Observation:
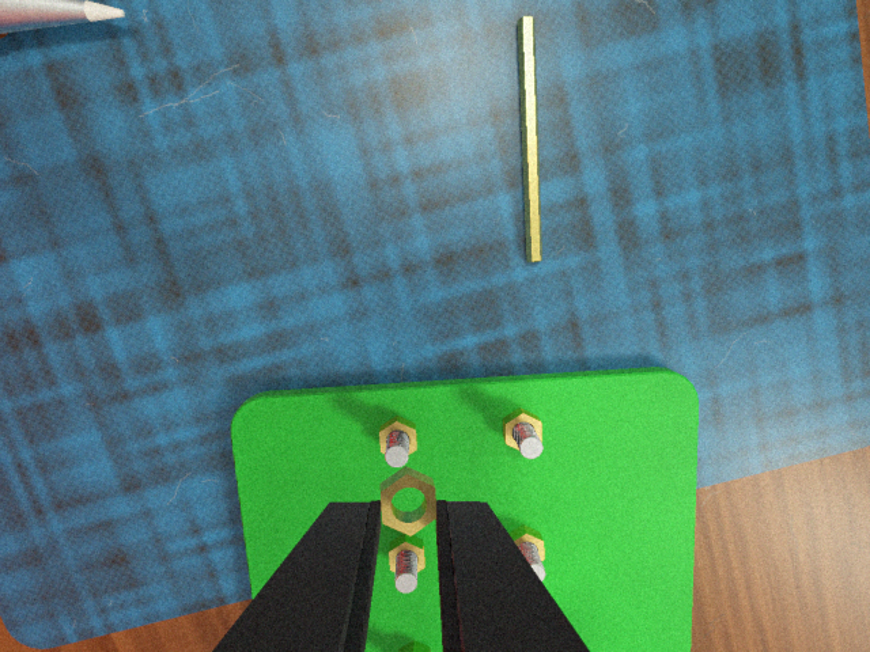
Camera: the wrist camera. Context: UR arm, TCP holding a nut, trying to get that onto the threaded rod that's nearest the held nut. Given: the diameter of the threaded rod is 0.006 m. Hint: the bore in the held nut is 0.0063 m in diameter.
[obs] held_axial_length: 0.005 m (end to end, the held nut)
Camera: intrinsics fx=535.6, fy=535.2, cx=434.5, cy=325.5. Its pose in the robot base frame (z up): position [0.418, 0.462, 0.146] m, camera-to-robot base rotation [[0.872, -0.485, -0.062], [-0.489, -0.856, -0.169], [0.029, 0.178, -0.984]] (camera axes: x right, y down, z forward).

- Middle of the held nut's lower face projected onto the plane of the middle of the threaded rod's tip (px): (410, 428)
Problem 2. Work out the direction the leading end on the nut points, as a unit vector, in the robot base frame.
[-0.13, -0.08, -0.99]
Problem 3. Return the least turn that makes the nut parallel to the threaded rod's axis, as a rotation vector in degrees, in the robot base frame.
[5, -8, 0]
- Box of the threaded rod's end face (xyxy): [384, 446, 408, 467]
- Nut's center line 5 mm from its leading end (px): (408, 505)
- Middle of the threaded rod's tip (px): (396, 456)
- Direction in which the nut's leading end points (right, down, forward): [-0.10, -0.04, 0.99]
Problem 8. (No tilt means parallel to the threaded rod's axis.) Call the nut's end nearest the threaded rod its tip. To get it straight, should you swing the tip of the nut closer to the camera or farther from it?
closer
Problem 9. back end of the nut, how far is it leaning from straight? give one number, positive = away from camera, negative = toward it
-8.1°
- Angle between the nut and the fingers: 8.9 deg
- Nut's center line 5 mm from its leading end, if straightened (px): (406, 508)
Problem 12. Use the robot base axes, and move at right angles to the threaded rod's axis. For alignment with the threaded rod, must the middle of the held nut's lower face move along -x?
Yes
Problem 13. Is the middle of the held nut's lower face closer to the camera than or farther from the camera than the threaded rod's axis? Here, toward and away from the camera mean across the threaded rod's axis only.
Closer
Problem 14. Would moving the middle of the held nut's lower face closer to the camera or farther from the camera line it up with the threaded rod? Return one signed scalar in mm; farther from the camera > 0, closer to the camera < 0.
7.5
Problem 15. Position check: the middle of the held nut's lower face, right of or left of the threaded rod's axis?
Right
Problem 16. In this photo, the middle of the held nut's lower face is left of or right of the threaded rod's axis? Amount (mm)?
2.9 mm right
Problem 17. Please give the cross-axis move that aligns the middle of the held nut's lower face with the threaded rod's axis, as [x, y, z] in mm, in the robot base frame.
[-6.6, -4.7, 0.0]
